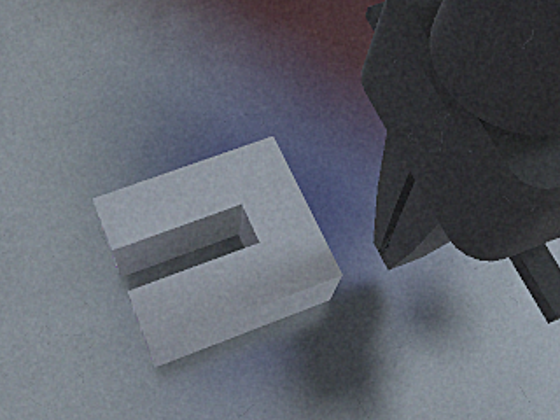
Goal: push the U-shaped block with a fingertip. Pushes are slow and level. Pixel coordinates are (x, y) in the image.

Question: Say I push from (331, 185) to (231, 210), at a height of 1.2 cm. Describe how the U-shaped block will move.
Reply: It slides, and turns counterclockwise by about 10° (seen from above).

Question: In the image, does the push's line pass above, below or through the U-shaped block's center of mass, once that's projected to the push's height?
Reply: Above it

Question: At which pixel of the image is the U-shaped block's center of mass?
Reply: (220, 248)

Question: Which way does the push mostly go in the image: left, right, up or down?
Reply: left
